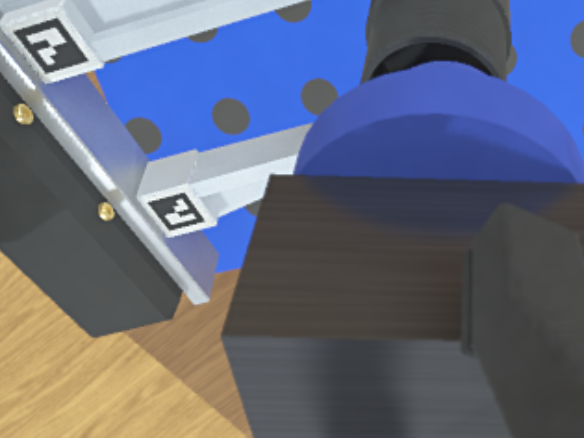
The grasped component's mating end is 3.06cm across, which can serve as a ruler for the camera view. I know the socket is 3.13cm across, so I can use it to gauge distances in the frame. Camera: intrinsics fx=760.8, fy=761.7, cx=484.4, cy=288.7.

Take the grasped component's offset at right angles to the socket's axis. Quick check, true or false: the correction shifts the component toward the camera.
False

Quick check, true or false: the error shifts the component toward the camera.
True

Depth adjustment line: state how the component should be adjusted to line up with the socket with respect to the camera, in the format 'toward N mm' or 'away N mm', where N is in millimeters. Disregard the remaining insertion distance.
away 0.9 mm

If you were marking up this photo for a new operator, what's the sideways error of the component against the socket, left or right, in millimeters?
Right, 3.0 mm

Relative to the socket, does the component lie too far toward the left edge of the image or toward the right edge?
It lies too far toward the right edge.

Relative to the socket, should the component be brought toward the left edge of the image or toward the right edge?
It should be brought toward the left edge.
